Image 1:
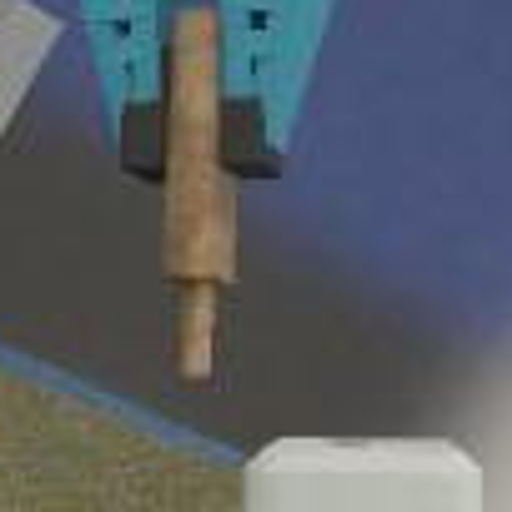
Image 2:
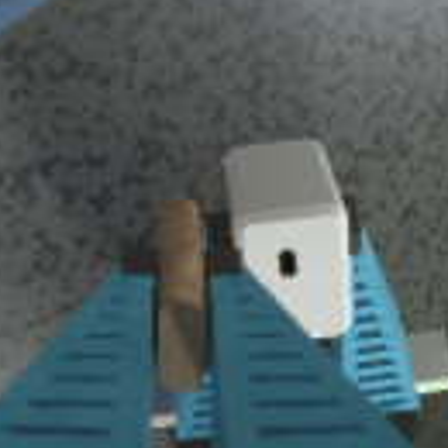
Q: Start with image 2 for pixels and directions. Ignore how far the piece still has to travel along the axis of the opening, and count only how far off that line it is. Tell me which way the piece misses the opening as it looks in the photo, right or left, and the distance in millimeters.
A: Left, 19.0 millimeters

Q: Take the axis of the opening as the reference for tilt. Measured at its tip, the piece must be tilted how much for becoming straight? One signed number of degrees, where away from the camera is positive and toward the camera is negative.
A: -2.6°

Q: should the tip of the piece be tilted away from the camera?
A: no

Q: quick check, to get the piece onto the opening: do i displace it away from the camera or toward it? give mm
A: away from the camera, 18.6 mm

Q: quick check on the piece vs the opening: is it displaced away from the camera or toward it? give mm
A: toward the camera, 18.6 mm
